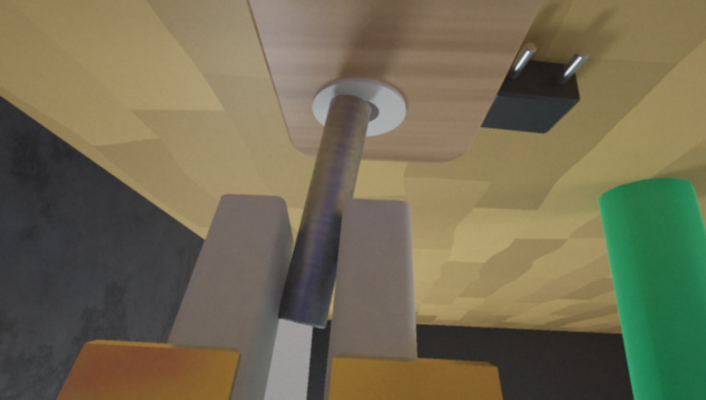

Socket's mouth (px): (358, 111)
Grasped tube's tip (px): (350, 106)
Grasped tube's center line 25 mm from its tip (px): (328, 202)
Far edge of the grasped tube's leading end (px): (350, 117)
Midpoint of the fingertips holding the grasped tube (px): (317, 222)
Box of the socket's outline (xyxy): [338, 99, 379, 123]
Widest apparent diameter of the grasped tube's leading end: 42 px
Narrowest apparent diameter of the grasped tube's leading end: 22 px
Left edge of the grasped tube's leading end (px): (330, 103)
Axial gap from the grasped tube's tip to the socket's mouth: 2.6 mm
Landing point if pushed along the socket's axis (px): (351, 98)
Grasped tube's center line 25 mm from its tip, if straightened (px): (344, 202)
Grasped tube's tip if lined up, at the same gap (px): (358, 120)
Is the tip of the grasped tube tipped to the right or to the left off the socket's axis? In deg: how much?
8.0° right
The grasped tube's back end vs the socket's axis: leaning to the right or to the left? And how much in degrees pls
8.0° left
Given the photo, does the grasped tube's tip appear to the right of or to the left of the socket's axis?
Left
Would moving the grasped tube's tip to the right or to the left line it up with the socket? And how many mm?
2.1 mm right
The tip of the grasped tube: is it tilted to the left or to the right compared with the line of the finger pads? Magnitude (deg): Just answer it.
8.1° right
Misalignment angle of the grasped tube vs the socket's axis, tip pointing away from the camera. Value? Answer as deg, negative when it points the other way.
-3.0
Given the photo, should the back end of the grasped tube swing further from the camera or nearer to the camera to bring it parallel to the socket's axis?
Nearer
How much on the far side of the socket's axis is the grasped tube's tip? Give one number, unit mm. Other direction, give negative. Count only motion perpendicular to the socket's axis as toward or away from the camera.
-5.6
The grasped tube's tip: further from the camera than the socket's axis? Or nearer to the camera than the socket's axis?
Nearer
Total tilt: 8.5°
